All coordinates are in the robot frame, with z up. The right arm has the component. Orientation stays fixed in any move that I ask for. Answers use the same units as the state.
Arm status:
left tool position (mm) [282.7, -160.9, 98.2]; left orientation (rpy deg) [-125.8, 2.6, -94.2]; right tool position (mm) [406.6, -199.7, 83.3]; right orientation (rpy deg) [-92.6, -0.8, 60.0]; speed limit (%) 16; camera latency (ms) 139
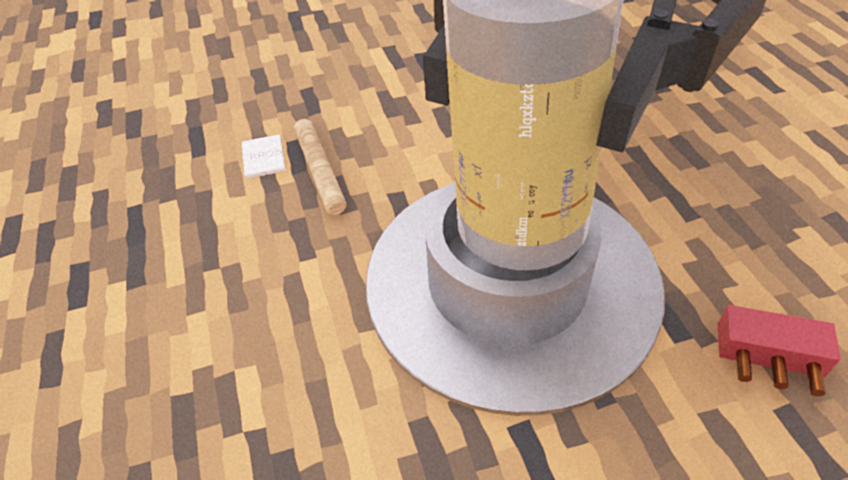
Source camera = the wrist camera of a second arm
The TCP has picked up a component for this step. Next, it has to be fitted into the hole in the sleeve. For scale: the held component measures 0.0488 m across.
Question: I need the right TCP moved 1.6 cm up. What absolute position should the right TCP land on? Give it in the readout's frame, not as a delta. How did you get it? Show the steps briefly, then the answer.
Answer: Now at [406.6, -199.7, 83.3]
Move by [0.0, 0.0, 16.0]
x: 406.6 + 0.0 = 406.6
y: -199.7 + 0.0 = -199.7
z: 83.3 + 16.0 = 99.3
Final answer: [406.6, -199.7, 99.3]

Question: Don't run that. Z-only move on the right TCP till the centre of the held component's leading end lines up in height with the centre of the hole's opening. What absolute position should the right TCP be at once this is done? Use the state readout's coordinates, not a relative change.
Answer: [406.6, -199.7, 82.1]
